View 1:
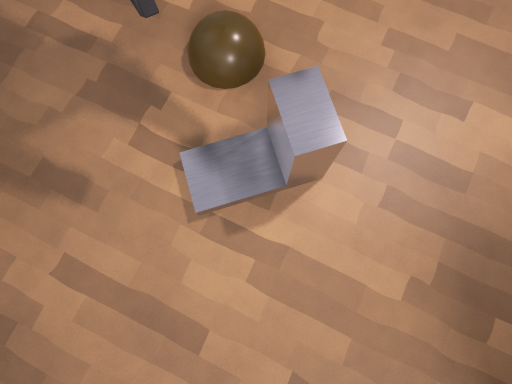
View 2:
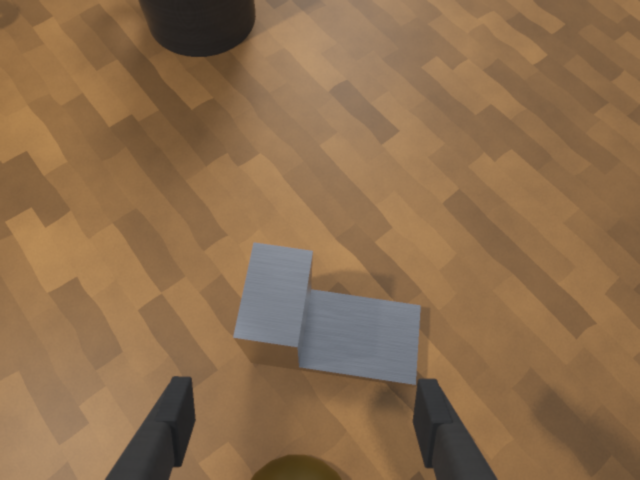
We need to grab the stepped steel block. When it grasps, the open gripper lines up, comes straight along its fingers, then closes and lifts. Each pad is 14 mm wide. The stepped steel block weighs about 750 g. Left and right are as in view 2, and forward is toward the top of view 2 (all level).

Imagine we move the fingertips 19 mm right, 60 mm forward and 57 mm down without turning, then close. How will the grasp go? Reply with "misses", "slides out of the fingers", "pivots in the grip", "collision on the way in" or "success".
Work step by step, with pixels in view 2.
Open fingertips: (275, 269) and (418, 271)
Their height above the table: 50 mm
Way in: a finger hits the stepped steel block at (257, 323).
Answer: collision on the way in
